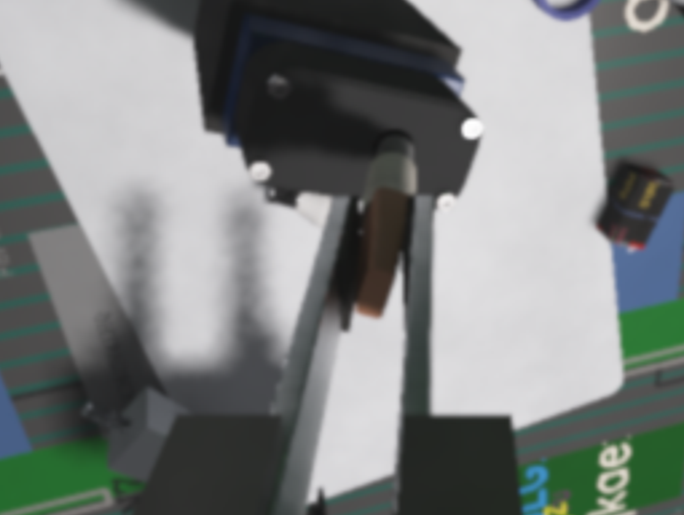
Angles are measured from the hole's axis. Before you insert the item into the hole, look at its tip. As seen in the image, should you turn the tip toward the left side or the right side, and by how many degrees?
The left side, 17 degrees
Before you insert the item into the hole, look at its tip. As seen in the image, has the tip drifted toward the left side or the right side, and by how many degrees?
The right side, 17 degrees
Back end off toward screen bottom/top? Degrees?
Toward screen top, 2°
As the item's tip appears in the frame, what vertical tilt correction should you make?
Tip tilted up
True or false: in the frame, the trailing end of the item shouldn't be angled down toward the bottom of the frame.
False
